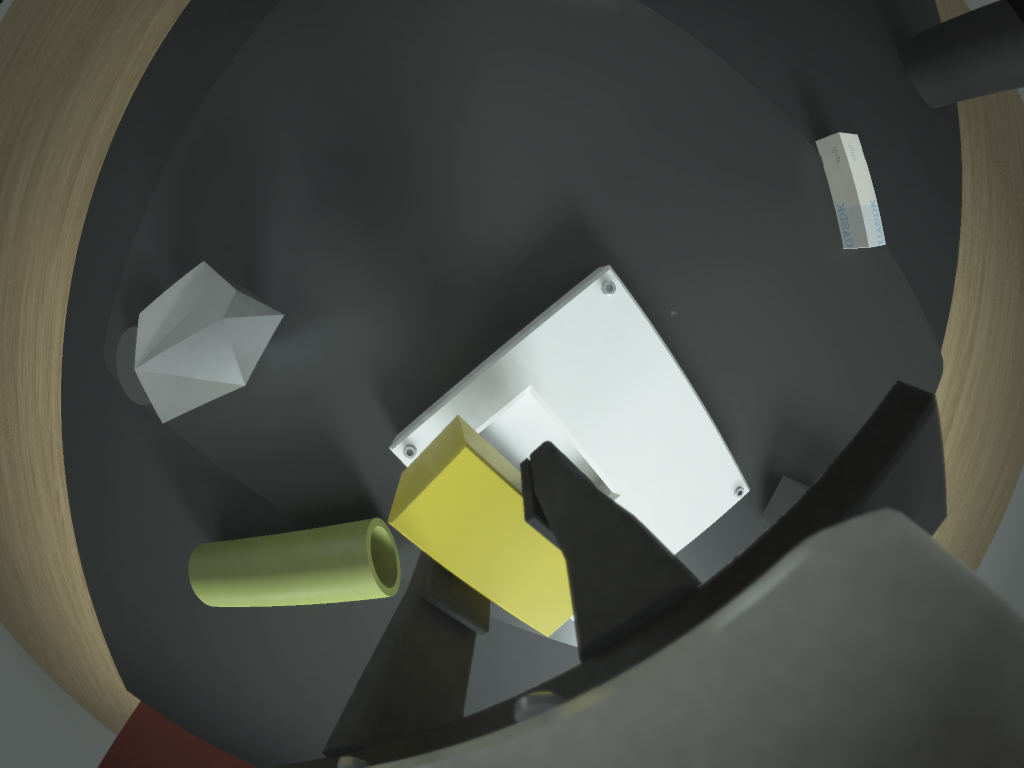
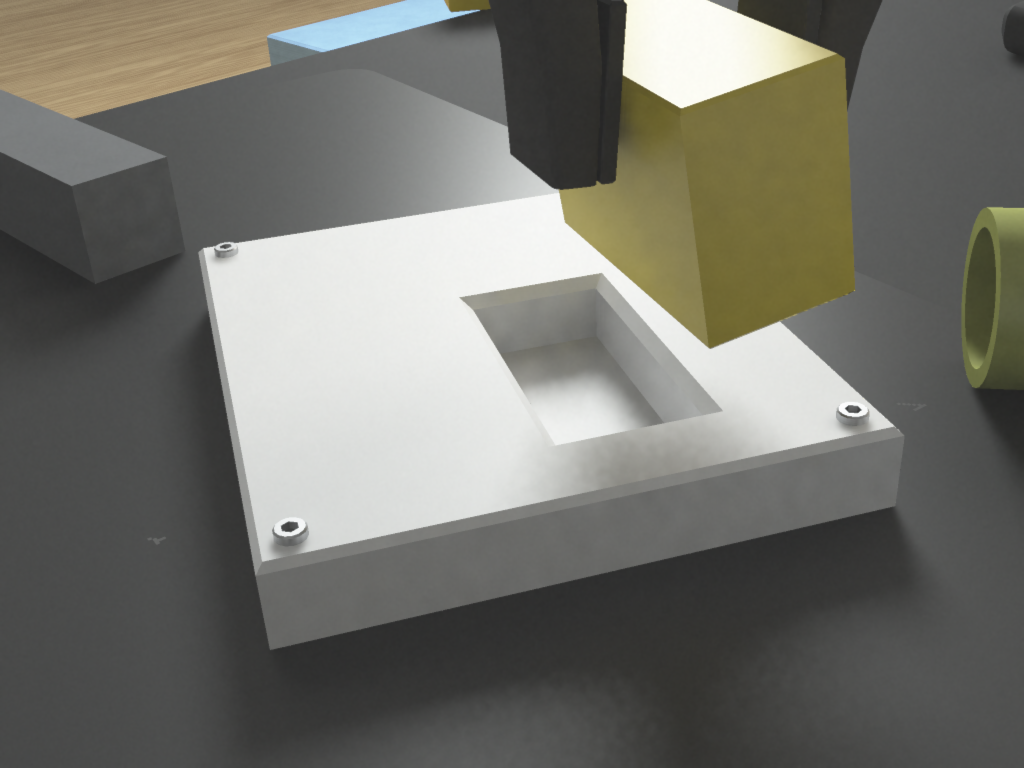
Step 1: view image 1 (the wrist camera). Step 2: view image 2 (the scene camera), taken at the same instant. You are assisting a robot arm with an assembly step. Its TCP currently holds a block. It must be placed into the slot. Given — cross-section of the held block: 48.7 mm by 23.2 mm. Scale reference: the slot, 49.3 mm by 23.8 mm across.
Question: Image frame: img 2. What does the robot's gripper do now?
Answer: Tilt the block's back end 8° right and 4° away from the camera, pivoting on its leading end. Roll it 5° clockwise, as seen from its back end. Move the block 19 mm left and 6 mm away from the camera. Then guide it straight in.
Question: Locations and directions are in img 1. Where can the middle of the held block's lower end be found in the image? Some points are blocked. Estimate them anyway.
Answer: (491, 498)
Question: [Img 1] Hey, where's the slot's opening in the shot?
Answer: (547, 469)
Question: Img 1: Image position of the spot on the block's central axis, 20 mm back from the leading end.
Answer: (501, 527)
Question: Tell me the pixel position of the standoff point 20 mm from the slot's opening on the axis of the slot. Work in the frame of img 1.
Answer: (558, 496)
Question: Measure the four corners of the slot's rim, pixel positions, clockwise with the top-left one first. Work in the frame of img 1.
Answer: (473, 439), (530, 393), (614, 494), (562, 533)
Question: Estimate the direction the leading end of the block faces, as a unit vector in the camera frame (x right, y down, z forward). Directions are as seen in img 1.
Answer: [-0.16, -0.11, 0.98]
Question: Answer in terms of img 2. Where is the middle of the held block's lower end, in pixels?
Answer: (696, 256)
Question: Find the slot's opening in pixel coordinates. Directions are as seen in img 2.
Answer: (578, 348)
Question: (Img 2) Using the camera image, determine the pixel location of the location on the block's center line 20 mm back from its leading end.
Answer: (681, 136)
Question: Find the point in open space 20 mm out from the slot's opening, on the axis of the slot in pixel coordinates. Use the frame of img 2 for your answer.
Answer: (575, 238)
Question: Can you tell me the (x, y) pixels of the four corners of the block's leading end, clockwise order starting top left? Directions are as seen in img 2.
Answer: (570, 225), (685, 183), (848, 293), (711, 348)
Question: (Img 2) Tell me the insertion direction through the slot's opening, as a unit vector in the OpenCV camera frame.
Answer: [0.05, 0.86, 0.50]
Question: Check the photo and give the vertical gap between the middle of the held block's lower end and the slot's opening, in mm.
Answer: 19
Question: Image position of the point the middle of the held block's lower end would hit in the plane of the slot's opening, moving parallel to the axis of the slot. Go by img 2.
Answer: (693, 365)
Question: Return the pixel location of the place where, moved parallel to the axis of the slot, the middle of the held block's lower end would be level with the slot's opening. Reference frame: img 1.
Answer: (490, 472)
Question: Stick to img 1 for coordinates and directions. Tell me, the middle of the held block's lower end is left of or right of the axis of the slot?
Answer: Left
